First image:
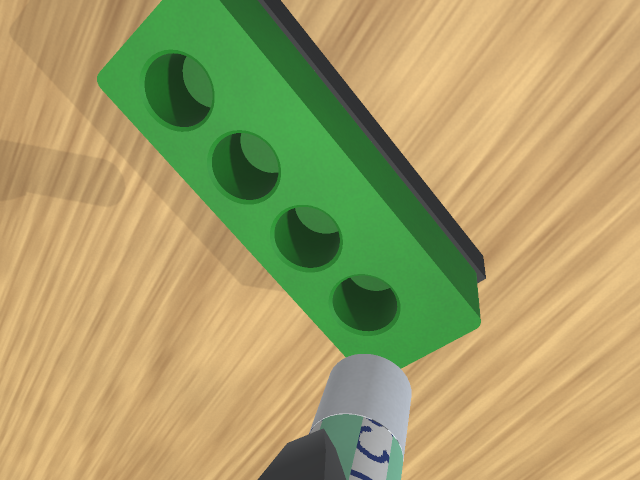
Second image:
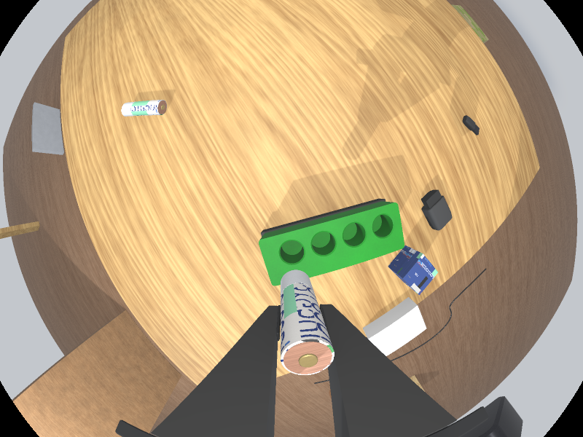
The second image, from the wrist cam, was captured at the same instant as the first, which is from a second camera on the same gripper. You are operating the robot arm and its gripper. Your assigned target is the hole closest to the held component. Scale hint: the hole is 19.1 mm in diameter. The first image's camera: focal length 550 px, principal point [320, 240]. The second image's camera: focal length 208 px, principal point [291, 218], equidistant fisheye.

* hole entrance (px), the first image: [364, 305]
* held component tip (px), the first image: [369, 388]
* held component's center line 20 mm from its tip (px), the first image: [353, 455]
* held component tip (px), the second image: [295, 283]
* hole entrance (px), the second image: [292, 252]
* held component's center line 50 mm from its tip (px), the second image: [303, 333]
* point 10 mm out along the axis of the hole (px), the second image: [292, 256]
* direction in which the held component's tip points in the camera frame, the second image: [-0.05, -0.11, 0.99]
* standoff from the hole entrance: 4.10 cm
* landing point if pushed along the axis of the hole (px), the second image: [294, 262]
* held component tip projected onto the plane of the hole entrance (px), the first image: [387, 292]
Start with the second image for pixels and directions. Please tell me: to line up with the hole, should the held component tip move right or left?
left
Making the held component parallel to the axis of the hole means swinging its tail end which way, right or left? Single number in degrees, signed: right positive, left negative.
-3
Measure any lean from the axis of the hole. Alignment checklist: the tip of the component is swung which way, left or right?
left
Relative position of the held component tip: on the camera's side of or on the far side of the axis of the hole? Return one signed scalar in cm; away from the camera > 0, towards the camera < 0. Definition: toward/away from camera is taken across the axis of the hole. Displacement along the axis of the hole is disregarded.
0.83
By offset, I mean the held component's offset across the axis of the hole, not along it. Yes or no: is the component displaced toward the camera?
No
